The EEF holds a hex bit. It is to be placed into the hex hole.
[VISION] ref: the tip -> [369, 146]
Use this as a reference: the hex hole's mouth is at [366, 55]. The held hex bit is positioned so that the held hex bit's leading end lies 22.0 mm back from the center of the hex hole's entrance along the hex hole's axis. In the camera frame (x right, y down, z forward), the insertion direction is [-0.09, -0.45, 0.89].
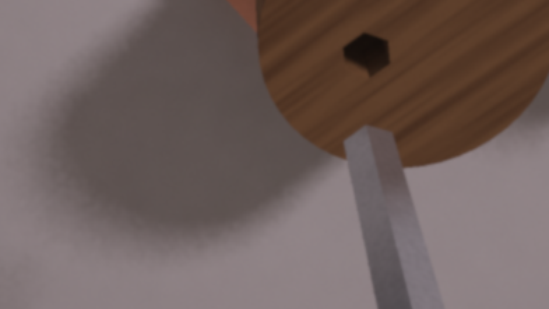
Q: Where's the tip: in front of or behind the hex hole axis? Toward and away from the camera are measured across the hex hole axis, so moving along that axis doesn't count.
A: behind
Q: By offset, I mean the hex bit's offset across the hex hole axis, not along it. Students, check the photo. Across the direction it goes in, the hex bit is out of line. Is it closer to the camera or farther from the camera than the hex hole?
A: Farther
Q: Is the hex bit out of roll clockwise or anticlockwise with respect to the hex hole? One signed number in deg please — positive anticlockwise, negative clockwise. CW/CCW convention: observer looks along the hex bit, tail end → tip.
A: 2.4
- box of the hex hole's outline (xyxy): [343, 33, 390, 77]
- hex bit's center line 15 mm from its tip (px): [386, 217]
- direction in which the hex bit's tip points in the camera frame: [-0.09, -0.45, 0.89]
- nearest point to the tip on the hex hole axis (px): [389, 132]
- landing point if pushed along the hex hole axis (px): [349, 68]
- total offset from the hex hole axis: 3 mm
